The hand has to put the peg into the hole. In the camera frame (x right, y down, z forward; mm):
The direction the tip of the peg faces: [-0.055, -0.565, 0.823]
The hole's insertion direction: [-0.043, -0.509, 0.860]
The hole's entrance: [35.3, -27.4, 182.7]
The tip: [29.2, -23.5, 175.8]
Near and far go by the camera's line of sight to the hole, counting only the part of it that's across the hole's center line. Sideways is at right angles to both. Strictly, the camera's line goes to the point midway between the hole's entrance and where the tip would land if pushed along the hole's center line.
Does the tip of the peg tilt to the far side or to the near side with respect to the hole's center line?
near side
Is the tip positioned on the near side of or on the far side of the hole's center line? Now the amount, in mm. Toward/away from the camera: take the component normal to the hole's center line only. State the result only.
near side, 3.3 mm
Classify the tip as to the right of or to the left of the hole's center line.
left
